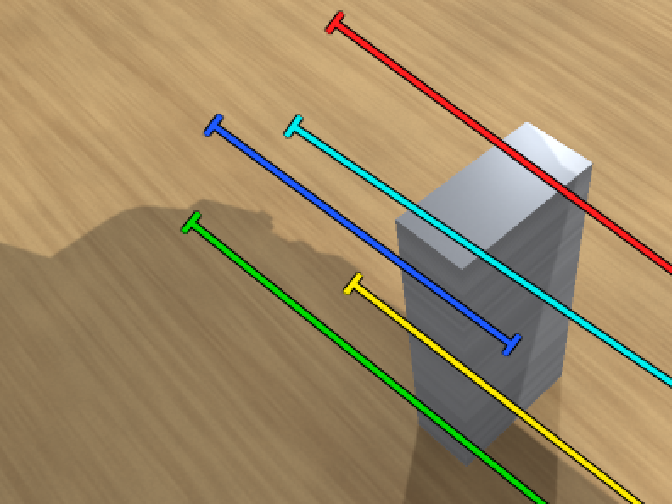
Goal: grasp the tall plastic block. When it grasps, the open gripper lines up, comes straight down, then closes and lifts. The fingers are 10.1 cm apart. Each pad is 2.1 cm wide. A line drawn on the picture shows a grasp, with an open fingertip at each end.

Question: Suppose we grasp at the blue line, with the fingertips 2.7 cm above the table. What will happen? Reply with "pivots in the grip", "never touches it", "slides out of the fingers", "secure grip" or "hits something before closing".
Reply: hits something before closing
